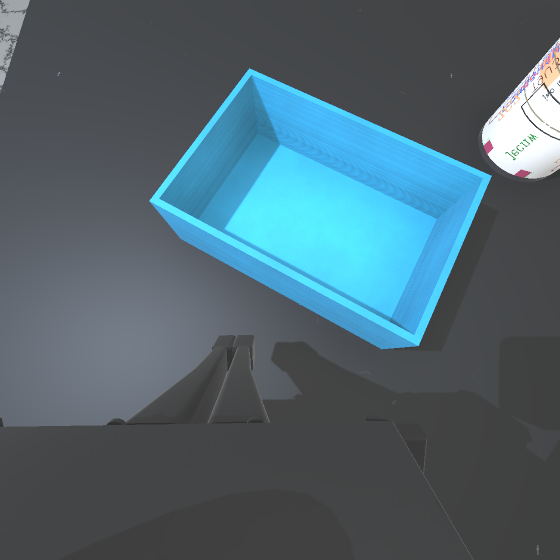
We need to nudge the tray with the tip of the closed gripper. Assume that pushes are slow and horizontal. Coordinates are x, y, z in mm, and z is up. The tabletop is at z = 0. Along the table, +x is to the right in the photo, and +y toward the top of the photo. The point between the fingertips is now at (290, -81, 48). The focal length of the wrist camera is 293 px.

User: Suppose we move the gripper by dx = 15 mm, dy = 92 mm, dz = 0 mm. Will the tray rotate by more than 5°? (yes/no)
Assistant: yes

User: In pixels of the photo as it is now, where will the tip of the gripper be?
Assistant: (267, 191)

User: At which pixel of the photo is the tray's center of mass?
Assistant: (315, 216)

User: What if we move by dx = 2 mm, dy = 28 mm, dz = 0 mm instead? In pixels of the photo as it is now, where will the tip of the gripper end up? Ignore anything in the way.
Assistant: (241, 295)

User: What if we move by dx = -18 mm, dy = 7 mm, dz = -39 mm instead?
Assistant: (218, 337)

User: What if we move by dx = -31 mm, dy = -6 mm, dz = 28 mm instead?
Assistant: (153, 359)

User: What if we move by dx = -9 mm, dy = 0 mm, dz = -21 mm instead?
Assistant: (225, 348)
